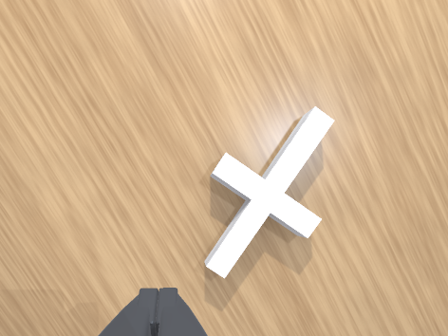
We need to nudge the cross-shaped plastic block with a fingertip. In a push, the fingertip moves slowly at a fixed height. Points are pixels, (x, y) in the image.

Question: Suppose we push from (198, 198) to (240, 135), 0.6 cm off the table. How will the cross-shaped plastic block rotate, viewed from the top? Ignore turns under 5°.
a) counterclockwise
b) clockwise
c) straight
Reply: b
